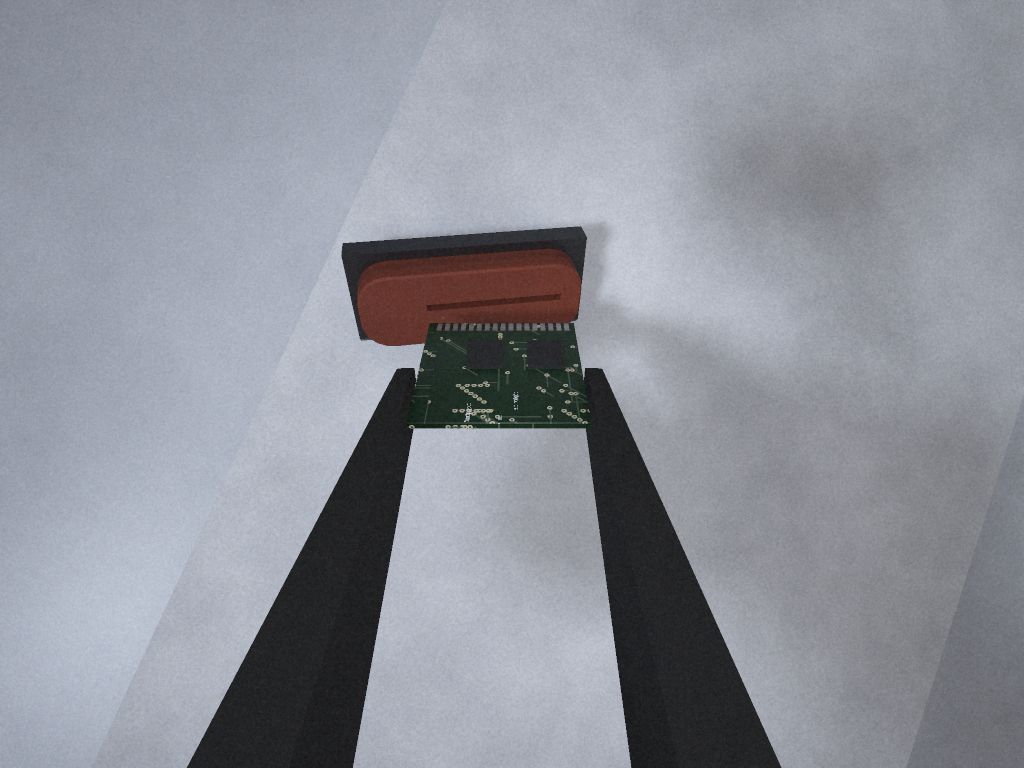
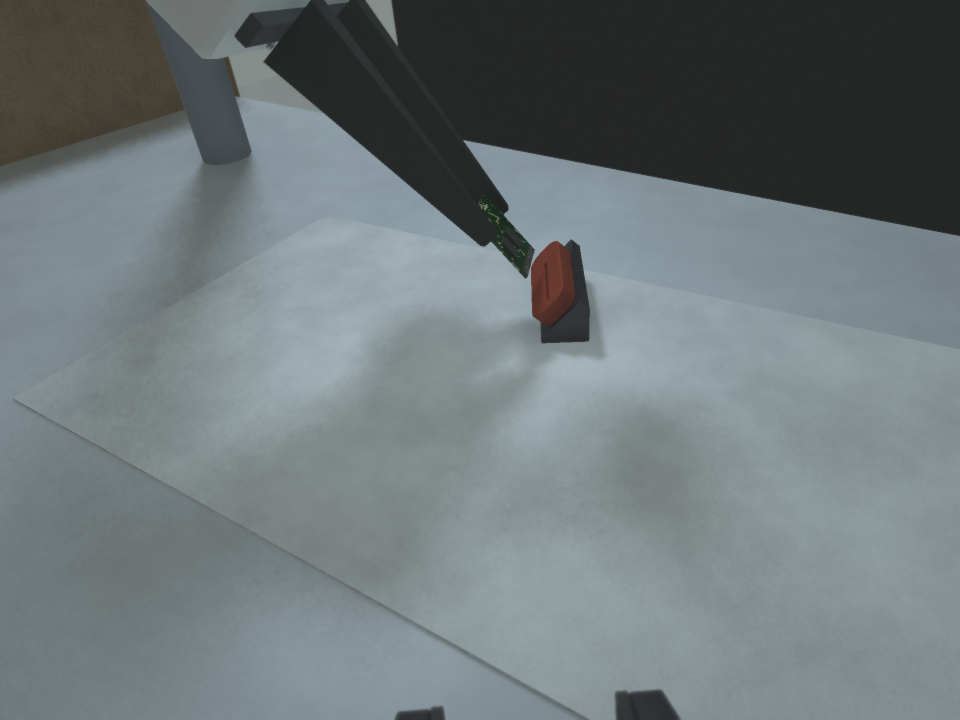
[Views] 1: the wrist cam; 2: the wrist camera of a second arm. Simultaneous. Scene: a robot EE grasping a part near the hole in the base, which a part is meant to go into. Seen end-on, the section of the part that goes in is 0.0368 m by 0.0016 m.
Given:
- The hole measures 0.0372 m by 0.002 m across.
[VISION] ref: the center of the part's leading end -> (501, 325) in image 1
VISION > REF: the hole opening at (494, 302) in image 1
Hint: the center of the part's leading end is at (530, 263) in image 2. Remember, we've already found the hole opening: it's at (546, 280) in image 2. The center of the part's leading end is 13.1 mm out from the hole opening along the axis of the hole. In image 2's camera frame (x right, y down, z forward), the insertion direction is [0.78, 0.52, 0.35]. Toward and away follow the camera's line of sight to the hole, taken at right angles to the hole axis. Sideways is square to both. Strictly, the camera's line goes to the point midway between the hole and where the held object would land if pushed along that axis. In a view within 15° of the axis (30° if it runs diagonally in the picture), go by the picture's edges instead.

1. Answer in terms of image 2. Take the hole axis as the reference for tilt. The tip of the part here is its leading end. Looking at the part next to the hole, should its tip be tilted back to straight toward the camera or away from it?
Its tip should be tilted back away from the camera.
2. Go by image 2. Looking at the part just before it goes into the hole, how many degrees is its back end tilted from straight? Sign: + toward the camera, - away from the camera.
-6.0°
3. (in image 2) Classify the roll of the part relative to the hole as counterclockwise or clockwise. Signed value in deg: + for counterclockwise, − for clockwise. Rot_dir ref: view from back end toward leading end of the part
0.0
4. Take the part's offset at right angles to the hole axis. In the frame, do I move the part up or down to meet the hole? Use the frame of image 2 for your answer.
down
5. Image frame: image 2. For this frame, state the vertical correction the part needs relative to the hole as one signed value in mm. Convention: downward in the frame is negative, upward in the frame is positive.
-1.9 mm
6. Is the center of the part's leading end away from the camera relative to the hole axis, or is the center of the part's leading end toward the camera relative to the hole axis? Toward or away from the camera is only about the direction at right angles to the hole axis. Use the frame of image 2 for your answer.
Toward
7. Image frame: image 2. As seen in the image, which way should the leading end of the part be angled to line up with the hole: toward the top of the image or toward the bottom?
top
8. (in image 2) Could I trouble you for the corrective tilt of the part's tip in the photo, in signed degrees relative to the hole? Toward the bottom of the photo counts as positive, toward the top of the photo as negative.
-10.3°
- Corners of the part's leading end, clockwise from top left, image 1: (429, 322), (573, 322), (573, 327), (430, 327)
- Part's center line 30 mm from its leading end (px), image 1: (499, 396)
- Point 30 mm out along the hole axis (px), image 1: (512, 375)
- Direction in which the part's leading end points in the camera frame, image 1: [0.00, -0.59, 0.81]
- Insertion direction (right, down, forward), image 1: [-0.16, -0.68, 0.71]
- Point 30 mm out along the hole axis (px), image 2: (502, 247)
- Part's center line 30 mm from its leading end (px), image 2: (491, 220)
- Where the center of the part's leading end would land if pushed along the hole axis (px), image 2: (549, 278)
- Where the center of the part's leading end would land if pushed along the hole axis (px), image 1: (494, 296)
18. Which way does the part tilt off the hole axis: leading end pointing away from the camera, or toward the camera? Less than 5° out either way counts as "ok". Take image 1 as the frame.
Away
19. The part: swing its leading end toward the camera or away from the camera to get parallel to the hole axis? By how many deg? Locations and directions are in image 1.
Toward, 9.0°
